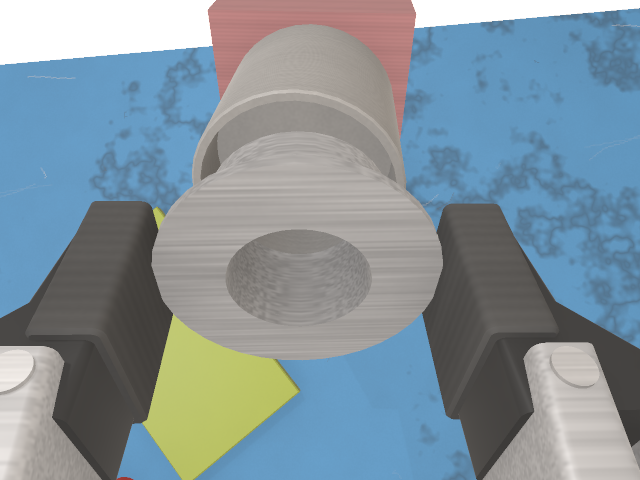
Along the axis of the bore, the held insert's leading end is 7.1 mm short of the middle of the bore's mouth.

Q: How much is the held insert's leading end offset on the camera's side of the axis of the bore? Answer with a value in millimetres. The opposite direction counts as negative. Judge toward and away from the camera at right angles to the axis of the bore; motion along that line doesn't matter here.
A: 1.5
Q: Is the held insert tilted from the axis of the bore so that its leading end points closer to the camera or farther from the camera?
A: closer
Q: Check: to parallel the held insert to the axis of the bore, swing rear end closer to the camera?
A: yes
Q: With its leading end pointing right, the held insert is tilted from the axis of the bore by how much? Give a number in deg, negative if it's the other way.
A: -5
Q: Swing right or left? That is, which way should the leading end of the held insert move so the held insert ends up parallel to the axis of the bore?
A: right
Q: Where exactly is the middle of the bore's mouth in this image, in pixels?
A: (298, 194)
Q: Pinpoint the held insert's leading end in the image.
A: (299, 210)
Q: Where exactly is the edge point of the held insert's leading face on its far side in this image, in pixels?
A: (289, 270)
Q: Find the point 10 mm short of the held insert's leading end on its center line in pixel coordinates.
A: (299, 250)
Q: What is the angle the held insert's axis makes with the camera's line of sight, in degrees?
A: 40
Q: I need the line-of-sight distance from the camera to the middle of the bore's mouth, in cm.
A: 8.9 cm
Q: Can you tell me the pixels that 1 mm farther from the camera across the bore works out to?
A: 4.3
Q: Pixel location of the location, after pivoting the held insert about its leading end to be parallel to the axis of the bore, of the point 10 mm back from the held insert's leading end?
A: (293, 248)
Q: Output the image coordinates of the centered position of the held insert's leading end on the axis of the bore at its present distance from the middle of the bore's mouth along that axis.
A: (294, 216)
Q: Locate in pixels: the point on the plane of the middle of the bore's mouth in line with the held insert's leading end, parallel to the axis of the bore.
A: (302, 188)
